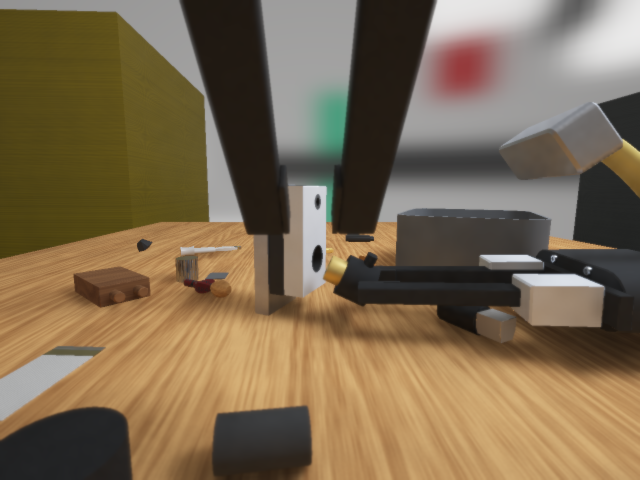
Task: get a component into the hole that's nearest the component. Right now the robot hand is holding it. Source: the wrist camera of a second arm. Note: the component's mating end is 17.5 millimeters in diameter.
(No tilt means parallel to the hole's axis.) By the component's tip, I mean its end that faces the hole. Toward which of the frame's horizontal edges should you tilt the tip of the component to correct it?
Toward the bottom edge
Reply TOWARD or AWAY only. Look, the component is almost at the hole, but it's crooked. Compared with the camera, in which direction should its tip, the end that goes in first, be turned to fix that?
AWAY
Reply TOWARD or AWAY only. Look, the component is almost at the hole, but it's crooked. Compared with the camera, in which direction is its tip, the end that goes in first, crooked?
TOWARD
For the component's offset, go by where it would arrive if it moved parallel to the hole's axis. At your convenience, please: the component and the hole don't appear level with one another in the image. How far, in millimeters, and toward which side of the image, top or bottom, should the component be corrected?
Toward the top, 5.1 mm
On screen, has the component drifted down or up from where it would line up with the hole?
Down
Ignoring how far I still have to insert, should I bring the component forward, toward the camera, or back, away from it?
I should bring it back.
